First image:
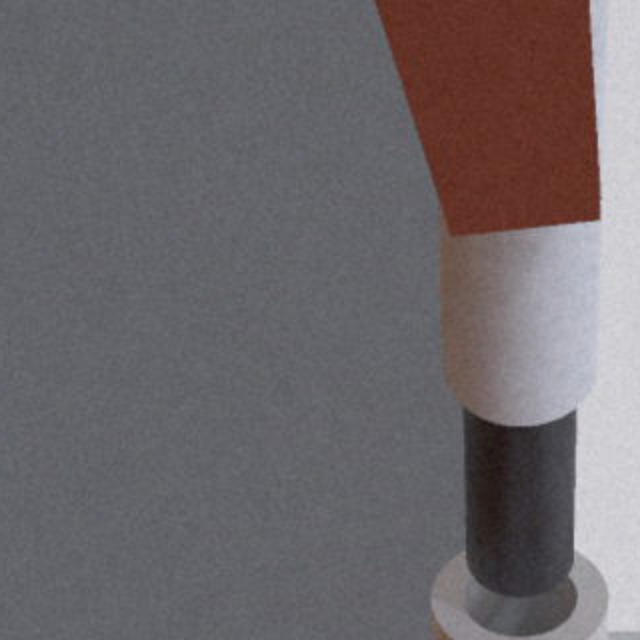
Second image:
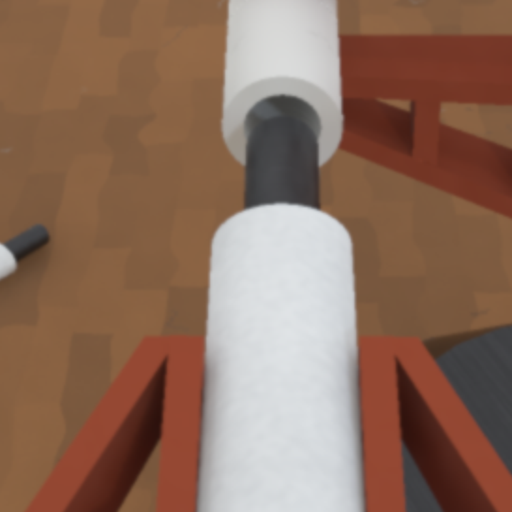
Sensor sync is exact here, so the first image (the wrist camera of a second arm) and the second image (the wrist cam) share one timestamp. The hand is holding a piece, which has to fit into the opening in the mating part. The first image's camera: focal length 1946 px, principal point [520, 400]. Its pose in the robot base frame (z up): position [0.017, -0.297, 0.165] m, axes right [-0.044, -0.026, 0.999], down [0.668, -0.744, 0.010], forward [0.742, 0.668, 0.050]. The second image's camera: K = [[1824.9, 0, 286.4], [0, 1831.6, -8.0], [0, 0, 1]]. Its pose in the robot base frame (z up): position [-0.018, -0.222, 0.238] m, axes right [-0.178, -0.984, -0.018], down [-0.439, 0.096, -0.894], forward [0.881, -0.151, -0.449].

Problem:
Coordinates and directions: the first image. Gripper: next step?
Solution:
It's lined up and straight, so push it straight in.
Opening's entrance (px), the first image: [520, 596]
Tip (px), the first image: [520, 562]
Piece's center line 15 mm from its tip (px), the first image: [520, 307]
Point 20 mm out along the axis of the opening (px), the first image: [520, 254]
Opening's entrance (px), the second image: [282, 127]
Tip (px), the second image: [282, 145]
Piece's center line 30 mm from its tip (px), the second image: [281, 439]
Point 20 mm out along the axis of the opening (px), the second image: [281, 302]
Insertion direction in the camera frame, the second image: [0.00, -0.48, 0.88]
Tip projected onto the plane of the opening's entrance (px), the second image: [282, 127]
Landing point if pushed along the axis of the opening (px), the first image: [520, 596]
